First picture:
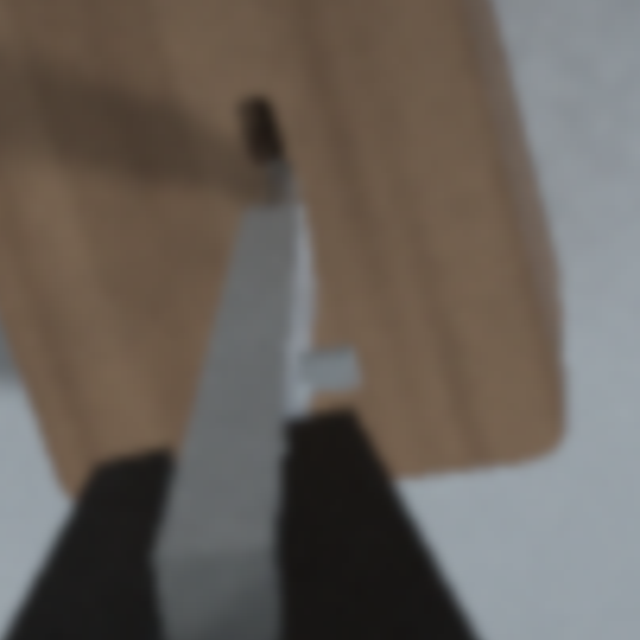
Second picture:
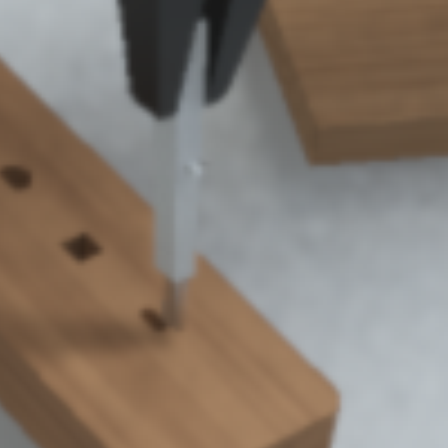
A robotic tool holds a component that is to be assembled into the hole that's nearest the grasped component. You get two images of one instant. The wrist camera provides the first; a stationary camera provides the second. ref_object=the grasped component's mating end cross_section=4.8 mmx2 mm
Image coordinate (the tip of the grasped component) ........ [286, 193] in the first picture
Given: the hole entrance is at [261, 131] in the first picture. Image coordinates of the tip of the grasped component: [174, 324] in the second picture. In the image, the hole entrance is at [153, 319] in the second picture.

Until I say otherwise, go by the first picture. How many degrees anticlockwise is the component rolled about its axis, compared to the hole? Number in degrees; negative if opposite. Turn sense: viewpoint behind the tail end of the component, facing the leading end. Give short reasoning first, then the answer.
Across its leading end, its midline runs from [272, 194] to [301, 191]
Matched to the hole, that would run from [272, 196] to [301, 190]
So it's rolled about 5° clockwise
So: -5
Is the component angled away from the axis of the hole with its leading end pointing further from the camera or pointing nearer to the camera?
further
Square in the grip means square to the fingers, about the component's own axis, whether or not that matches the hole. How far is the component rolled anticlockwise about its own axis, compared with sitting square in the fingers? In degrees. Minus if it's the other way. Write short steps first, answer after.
Across its leading end, its midline runs from [272, 194] to [301, 191]
Square in the fingers, that would run from [272, 196] to [301, 190]
So it's rolled about 6° clockwise
So: -6
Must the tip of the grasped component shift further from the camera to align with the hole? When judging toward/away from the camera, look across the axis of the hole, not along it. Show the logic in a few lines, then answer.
The first picture: leading end at [286, 193], hole at [261, 131]
The second picture: leading end at [174, 324], hole at [153, 319]
Let g be the gap along the axis, d the offset away from the first picture's camera, and s the offset to the right in the first picture
s ≈ 2.3 mm
In the first picture it looks 3.7 mm out along the axis: 0.58 g + 0.82 d - 0.01 s = 3.7
In the second picture it looks -0.2 mm out along the axis: 0.7 g - 0.66 d + 0.27 s = -0.2
Solving: g = 1.9 mm, d = 3.2 mm
So: no
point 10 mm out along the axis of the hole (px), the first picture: [247, 224]
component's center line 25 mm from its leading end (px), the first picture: [263, 354]
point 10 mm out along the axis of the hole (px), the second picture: [159, 275]
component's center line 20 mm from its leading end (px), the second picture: [175, 212]
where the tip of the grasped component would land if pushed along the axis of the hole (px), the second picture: [173, 332]
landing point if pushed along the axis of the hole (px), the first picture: [288, 176]
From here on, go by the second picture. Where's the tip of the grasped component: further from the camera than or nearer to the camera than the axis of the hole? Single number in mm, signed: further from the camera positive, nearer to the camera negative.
-2.1
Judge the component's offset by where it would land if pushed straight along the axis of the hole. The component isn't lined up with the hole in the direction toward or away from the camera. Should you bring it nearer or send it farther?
Farther
